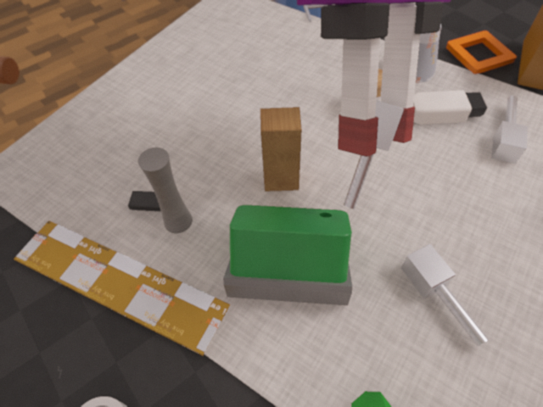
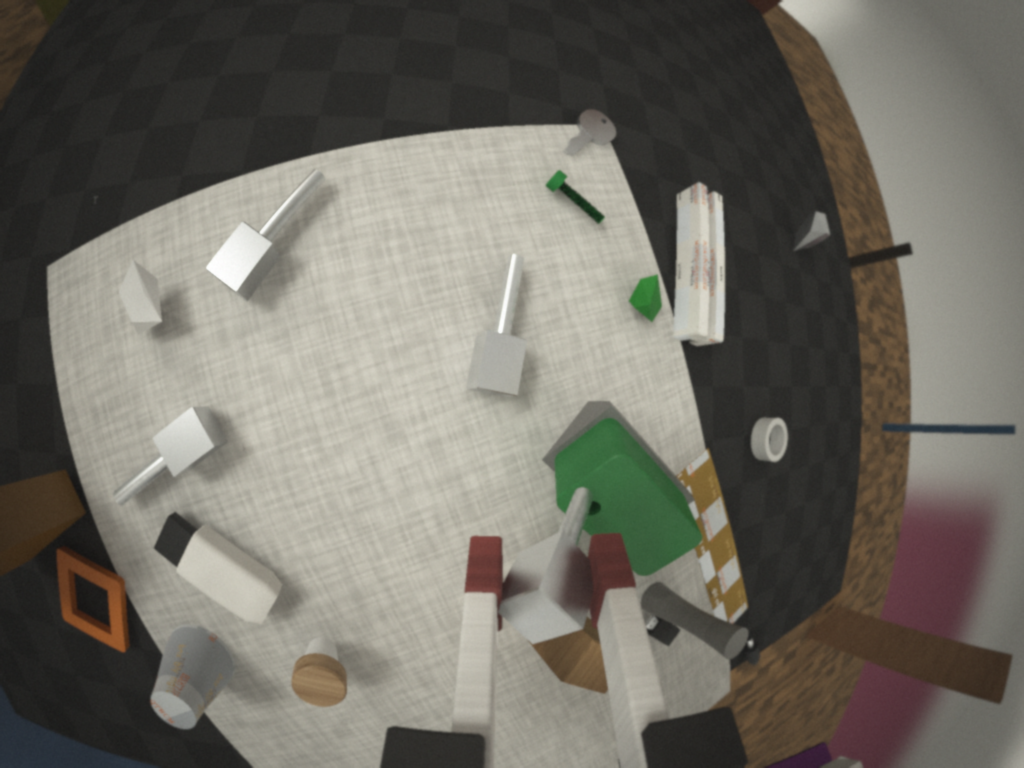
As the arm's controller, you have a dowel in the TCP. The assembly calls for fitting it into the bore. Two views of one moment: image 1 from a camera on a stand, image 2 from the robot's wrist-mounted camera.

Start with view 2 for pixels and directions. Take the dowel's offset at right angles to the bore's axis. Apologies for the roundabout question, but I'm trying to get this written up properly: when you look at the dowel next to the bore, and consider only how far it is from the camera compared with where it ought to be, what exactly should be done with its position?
Move it farther from the camera

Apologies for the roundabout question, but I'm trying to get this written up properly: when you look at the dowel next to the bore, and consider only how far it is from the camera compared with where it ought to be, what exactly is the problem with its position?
It's too close to the camera

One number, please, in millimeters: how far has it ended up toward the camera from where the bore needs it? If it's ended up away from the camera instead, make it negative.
+13.6 mm

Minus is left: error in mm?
-2.5 mm

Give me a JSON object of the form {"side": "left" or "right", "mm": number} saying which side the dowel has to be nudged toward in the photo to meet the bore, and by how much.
{"side": "right", "mm": 2.5}

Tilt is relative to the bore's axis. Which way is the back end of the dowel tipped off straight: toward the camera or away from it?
The back end is tipped toward the camera.

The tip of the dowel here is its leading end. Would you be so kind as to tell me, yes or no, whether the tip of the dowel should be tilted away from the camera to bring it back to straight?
No

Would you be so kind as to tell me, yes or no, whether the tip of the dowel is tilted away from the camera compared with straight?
Yes

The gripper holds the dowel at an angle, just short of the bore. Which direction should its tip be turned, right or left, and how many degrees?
Left, 14.7 degrees

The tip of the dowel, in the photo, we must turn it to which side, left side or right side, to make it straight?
left

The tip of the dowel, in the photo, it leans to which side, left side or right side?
right
